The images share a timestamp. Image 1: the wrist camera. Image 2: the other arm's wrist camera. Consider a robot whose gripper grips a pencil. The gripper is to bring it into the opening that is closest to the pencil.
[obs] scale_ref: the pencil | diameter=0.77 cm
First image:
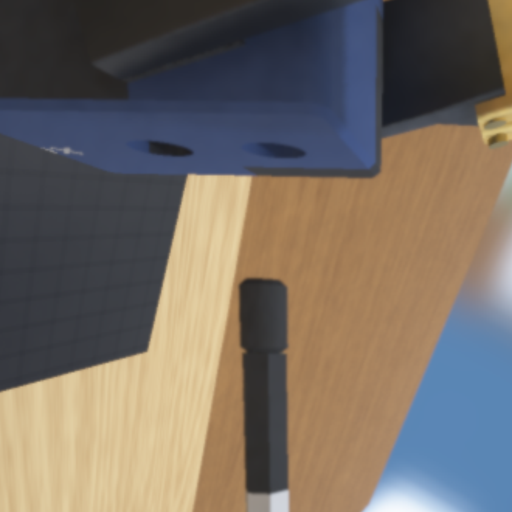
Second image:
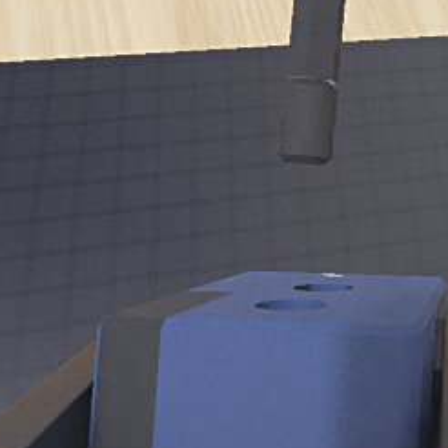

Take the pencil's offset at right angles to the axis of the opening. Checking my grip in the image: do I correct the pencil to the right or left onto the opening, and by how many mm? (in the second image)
Left, 0.7 mm

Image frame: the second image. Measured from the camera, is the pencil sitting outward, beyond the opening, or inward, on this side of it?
Outward

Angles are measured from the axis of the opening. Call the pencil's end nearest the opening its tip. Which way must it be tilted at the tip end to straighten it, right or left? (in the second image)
right
